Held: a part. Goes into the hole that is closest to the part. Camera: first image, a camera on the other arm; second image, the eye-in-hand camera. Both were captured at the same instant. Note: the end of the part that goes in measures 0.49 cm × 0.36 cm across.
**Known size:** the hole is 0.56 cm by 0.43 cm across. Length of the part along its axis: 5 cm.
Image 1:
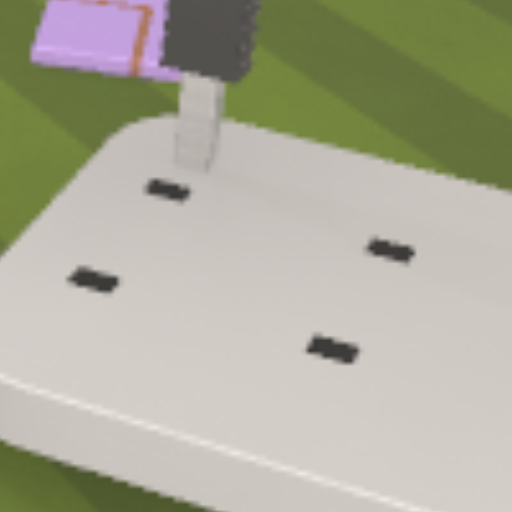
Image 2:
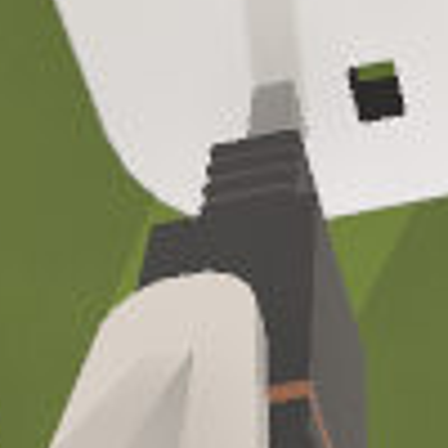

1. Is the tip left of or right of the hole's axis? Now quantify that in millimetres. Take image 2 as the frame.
left, 8.4 mm
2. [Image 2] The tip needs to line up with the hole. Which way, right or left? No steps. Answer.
right
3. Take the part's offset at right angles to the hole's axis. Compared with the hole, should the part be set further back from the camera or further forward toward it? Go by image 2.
Further forward
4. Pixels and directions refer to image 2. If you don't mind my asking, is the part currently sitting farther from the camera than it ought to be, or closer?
farther
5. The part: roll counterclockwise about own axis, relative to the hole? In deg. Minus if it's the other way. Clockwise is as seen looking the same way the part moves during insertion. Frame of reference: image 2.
0.0
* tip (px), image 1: (193,164)
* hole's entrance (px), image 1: (168,190)
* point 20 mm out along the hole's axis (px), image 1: (184,50)
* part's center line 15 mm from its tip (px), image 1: (206,62)
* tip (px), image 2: (280,106)
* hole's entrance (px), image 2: (376,92)
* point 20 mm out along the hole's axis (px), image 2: (380,218)
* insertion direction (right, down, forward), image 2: [0.00, -0.53, 0.85]
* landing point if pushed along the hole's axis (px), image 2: (280,105)
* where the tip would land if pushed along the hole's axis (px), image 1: (193,165)
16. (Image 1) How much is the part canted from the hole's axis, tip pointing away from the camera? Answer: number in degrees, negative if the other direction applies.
0.0
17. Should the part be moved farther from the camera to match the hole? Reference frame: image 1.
No
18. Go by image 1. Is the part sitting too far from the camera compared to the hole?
Yes
